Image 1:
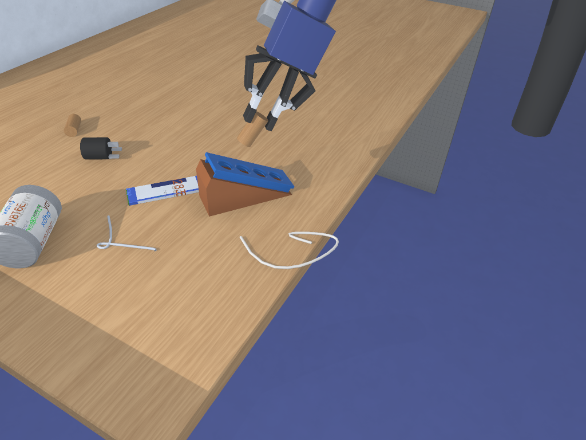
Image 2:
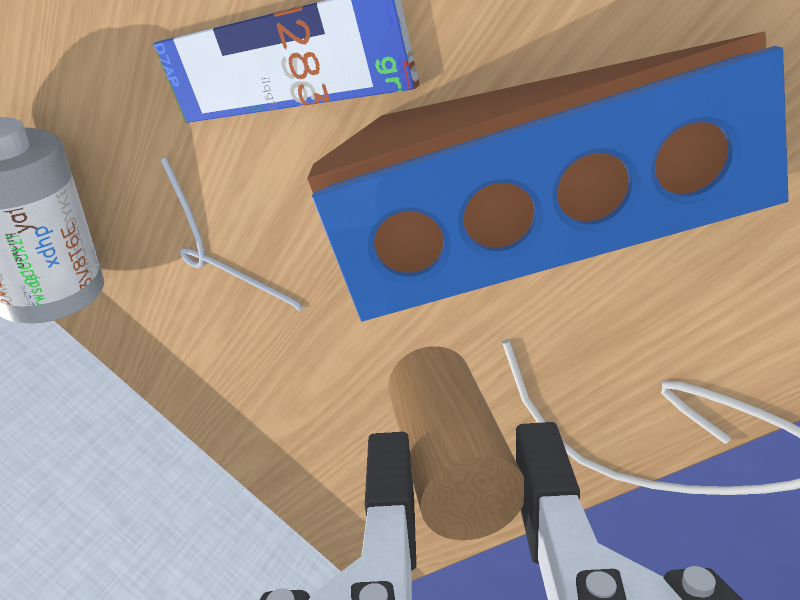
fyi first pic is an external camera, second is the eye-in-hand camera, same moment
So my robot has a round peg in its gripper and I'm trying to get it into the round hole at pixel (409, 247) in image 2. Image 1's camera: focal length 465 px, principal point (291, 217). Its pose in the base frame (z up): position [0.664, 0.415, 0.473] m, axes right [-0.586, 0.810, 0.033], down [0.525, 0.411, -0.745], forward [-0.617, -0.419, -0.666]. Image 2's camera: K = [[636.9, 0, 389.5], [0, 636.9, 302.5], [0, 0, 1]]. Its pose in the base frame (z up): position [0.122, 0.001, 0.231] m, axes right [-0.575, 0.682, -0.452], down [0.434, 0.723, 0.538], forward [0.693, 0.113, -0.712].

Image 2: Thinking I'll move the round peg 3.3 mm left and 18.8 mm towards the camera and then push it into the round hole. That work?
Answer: Not yet. Tilt the round peg's tail end 9° left, pivoting on its tip. Then make that move, and slide it straight in.
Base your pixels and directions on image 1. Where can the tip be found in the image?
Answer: (243, 142)
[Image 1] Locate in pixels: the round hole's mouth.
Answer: (225, 164)
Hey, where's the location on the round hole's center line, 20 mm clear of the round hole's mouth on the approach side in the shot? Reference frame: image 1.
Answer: (231, 153)
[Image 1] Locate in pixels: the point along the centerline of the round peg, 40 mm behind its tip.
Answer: (259, 118)
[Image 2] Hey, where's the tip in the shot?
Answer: (429, 382)
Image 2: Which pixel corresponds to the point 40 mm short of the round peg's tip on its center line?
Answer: (468, 483)
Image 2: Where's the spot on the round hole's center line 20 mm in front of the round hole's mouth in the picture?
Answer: (410, 273)
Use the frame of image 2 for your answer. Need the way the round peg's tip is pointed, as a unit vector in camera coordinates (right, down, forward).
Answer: [-0.15, -0.43, 0.89]
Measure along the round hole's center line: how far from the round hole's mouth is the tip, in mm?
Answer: 50.4 mm
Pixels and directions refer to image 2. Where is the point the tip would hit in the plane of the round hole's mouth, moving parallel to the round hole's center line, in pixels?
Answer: (422, 297)
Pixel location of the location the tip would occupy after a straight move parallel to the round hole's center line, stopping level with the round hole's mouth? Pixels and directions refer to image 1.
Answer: (229, 171)
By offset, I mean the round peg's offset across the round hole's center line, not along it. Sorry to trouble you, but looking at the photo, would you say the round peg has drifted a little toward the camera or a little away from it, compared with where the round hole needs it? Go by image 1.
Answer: toward
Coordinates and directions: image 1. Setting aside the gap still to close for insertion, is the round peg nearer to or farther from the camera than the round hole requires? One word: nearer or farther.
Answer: nearer
